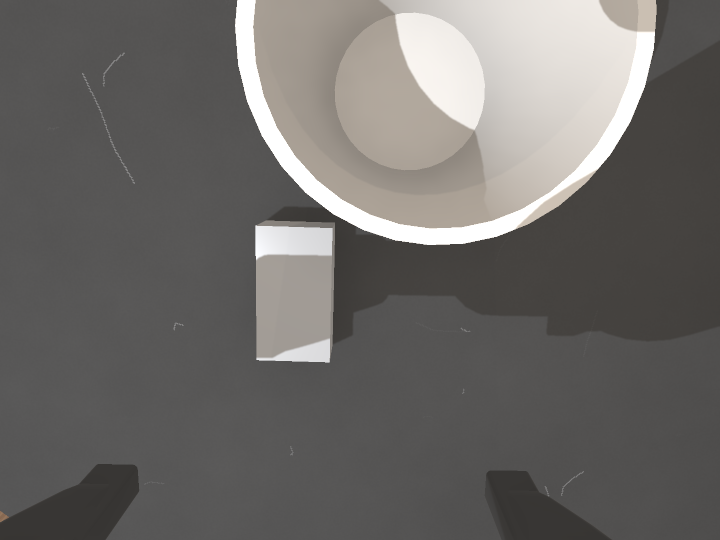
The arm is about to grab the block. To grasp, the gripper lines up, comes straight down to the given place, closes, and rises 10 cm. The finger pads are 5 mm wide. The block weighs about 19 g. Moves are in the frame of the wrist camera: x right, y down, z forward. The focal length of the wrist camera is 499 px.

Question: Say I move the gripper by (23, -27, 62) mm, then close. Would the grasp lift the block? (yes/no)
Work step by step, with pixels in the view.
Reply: Open fingertips: (280, 331) and (506, 335)
Their height above the table: 9 mm
Way in: a finger hits the block at (256, 348).
Answer: no
